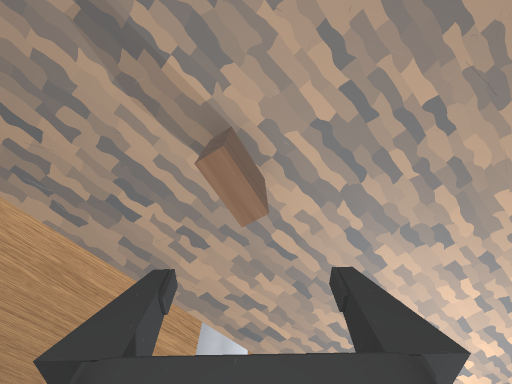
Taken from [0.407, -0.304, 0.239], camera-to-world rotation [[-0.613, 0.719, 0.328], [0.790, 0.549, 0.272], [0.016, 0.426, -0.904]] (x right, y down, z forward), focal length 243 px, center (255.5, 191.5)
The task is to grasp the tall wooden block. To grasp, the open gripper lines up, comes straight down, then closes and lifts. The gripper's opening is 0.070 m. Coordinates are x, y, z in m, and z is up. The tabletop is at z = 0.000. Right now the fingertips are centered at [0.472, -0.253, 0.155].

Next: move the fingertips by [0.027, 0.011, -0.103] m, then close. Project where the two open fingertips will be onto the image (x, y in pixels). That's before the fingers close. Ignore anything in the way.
[204, 215] and [283, 214]

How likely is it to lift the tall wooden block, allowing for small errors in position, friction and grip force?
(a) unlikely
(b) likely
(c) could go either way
a
